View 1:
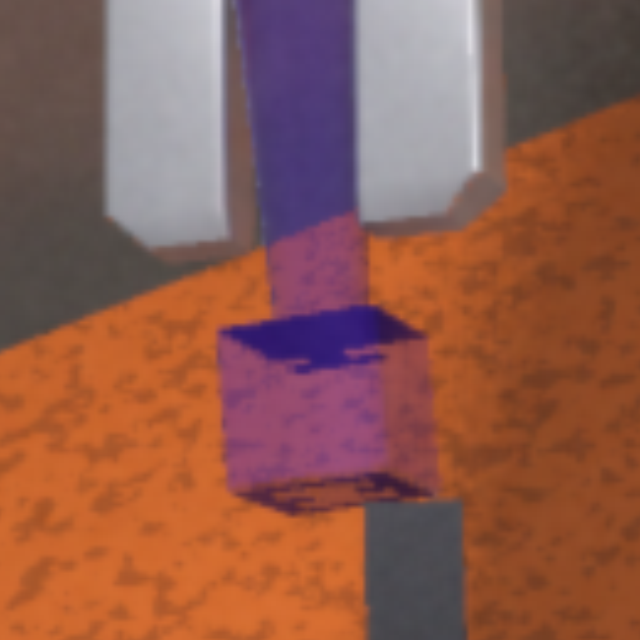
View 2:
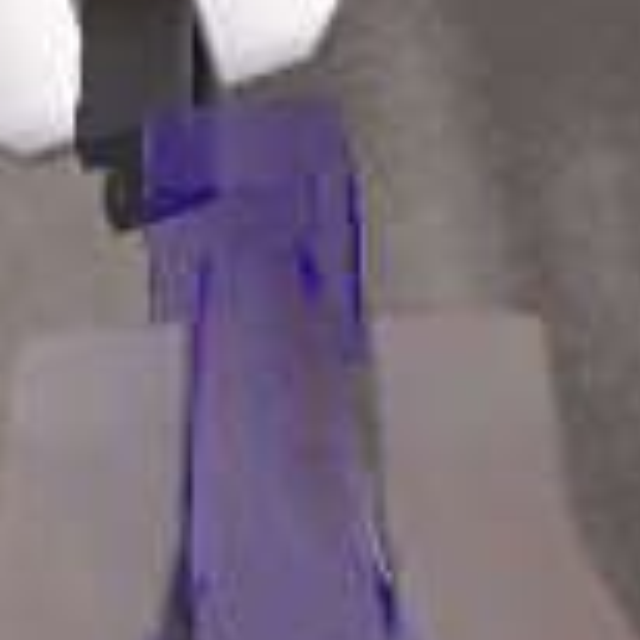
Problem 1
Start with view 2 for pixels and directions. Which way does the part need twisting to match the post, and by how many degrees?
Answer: Counterclockwise, 18°

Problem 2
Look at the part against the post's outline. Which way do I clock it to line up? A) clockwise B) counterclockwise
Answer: B

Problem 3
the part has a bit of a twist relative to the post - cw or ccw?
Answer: cw

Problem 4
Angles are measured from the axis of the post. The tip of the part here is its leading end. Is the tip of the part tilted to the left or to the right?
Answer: The tip is tilted to the left.

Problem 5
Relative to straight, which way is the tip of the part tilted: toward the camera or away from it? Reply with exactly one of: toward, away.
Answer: away

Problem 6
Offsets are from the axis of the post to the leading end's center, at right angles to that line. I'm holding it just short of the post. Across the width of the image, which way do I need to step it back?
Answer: To the left.
